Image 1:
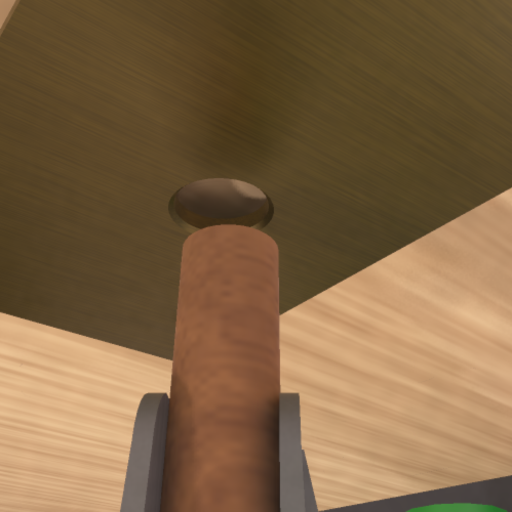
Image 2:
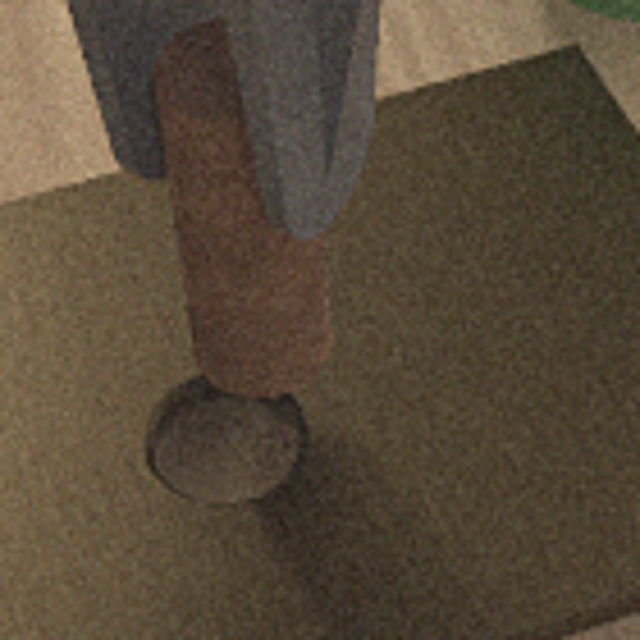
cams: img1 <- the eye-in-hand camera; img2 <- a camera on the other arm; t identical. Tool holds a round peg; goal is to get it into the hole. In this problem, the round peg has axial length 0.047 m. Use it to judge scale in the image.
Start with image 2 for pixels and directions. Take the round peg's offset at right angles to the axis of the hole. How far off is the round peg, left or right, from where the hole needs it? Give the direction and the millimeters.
5.8 mm right
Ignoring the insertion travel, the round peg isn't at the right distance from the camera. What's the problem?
It's too far from the camera.
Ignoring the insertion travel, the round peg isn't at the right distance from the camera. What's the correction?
Bring it closer to the camera.
